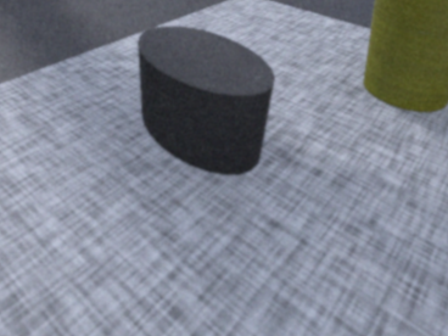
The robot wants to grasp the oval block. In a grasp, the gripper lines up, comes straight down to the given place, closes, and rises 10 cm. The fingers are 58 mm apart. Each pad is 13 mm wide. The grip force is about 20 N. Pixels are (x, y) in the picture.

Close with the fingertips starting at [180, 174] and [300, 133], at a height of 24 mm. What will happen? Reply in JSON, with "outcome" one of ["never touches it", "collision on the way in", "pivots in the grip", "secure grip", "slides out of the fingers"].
{"outcome": "never touches it"}
